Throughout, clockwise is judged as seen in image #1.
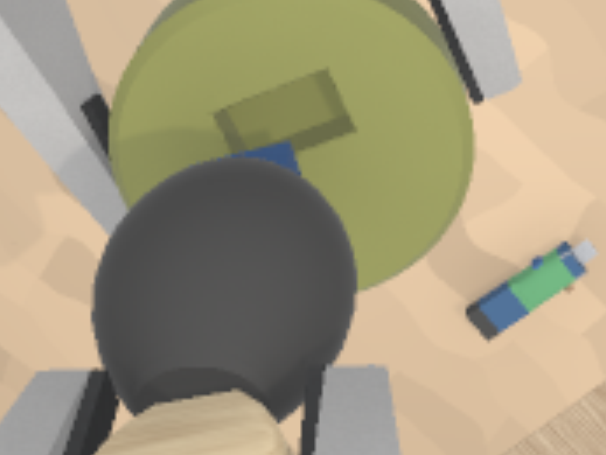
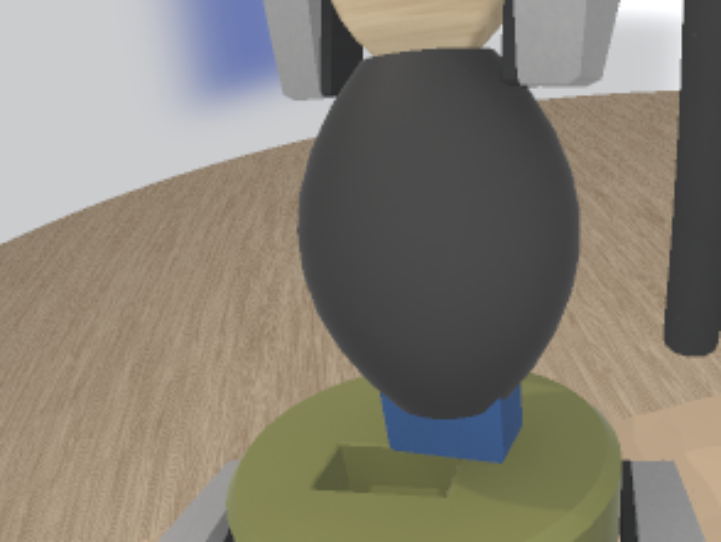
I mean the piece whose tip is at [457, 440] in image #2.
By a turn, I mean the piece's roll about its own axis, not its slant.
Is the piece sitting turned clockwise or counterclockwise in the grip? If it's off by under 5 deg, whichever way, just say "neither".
counterclockwise
